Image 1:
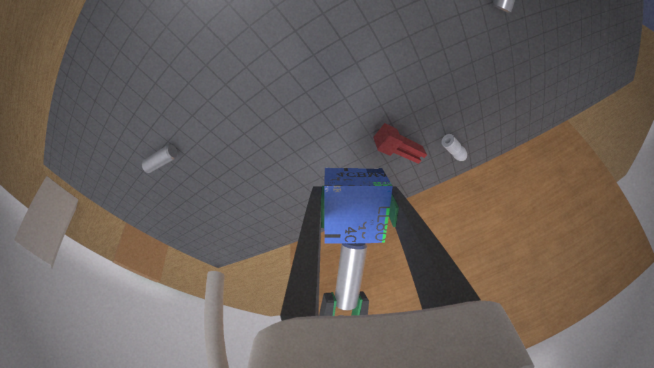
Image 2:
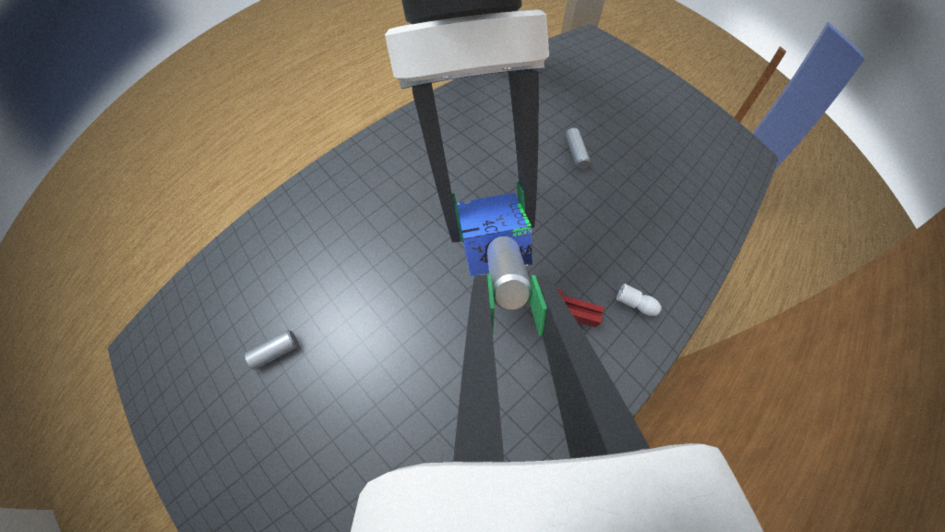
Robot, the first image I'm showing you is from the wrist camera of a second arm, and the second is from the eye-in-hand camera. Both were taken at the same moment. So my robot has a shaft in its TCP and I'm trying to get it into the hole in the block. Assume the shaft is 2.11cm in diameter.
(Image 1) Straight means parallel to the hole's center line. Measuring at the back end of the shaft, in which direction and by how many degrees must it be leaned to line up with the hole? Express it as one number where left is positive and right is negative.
-3°

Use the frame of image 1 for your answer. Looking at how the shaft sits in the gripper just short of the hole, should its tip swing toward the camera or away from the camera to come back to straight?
Its tip should swing 17° toward the camera.

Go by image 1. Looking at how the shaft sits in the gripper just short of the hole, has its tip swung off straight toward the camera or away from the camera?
Its tip has swung 17° away from the camera.

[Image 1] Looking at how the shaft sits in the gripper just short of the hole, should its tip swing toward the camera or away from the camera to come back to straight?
Its tip should swing 17° toward the camera.

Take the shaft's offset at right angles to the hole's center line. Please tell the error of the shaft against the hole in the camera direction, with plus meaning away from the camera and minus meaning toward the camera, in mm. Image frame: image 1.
-4.4 mm
